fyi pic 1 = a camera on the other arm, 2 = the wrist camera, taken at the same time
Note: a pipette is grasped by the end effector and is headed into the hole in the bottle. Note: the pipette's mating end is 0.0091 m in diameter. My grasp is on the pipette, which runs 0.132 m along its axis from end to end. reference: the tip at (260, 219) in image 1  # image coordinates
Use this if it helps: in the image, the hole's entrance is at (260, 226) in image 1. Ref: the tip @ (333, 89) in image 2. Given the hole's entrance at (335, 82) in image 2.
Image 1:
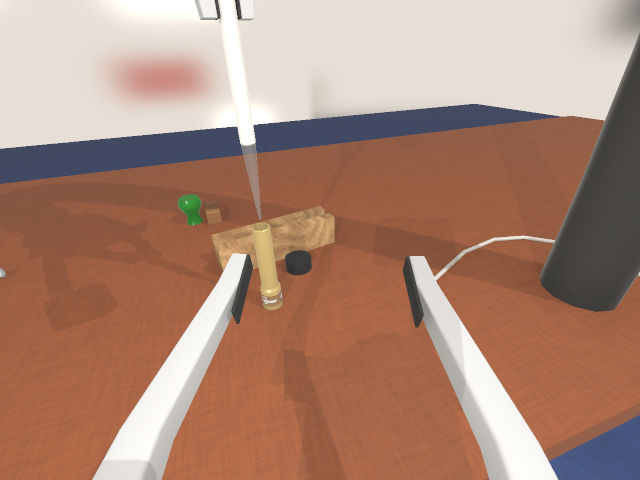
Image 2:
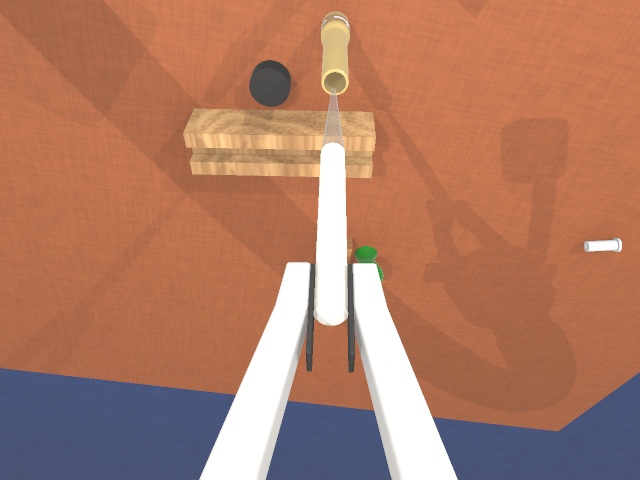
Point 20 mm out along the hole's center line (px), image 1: (256, 201)
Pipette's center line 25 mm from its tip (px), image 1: (255, 186)
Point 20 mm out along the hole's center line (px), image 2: (334, 103)
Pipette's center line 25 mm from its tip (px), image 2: (333, 115)
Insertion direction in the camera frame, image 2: [0.03, -0.70, 0.71]
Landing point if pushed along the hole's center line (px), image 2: (333, 83)
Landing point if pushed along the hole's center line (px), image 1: (261, 226)
